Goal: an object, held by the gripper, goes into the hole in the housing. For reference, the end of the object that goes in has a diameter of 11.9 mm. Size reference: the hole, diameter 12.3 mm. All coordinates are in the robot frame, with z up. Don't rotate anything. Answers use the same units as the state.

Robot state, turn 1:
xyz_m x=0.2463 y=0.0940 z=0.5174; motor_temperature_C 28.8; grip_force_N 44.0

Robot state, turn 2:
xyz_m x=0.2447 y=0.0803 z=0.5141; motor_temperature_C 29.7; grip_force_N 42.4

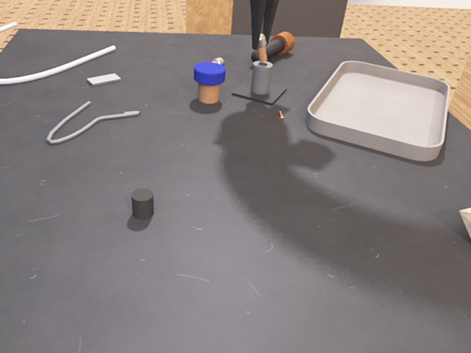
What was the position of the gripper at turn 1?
x=0.2463 y=0.0940 z=0.5174
